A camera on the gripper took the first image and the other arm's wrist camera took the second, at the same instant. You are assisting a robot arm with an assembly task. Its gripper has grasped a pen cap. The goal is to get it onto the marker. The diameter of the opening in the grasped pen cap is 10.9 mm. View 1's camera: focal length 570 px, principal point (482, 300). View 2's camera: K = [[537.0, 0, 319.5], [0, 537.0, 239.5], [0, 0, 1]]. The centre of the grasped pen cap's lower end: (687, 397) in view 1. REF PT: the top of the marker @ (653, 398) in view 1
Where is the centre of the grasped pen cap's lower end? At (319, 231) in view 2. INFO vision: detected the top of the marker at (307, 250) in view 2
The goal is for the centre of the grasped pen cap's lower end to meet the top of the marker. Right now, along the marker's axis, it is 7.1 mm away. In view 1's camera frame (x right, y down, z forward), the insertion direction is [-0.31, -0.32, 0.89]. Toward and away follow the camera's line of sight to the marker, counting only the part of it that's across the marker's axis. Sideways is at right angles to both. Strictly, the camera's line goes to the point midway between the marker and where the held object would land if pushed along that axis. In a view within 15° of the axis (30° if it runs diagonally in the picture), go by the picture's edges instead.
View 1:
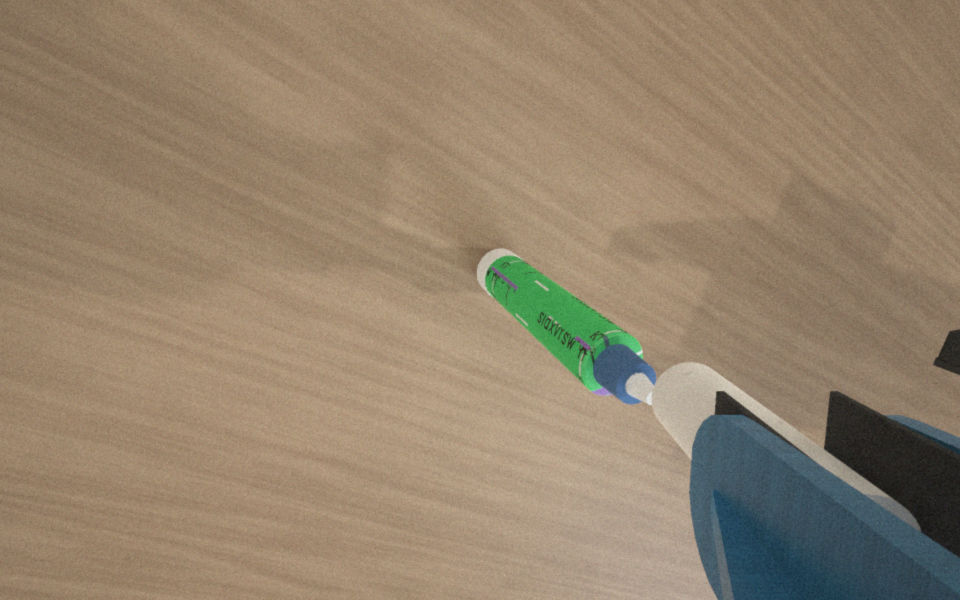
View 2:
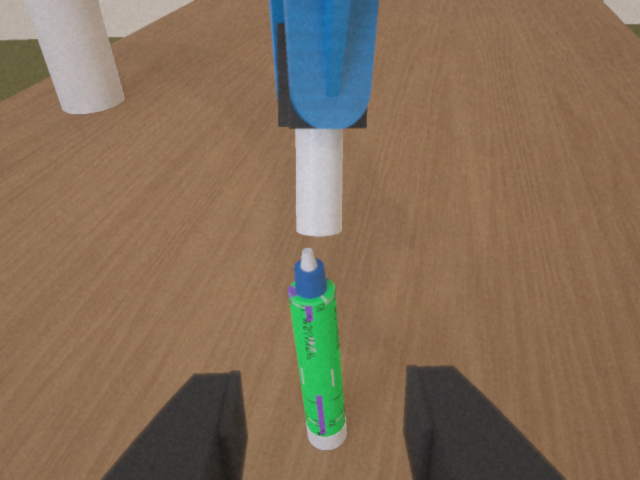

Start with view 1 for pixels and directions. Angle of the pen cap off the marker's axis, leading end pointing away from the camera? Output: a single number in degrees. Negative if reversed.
20

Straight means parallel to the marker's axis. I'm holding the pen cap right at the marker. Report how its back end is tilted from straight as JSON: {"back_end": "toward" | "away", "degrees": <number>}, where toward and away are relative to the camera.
{"back_end": "toward", "degrees": 20}

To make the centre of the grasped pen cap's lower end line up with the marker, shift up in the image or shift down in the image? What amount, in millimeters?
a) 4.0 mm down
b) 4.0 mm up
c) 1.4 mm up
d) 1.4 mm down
a

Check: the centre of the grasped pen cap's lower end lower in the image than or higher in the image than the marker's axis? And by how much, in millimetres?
higher, 4.0 mm
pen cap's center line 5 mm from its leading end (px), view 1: (697, 406)
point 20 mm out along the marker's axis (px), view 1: (725, 457)
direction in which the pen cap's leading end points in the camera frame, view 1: [0.00, -0.17, 0.99]
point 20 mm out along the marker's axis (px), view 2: (300, 192)
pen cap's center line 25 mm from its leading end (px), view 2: (319, 144)
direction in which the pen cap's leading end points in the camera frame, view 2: [0.00, 0.97, 0.24]
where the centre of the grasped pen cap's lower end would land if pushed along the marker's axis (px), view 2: (320, 251)
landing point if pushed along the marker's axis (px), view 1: (663, 379)
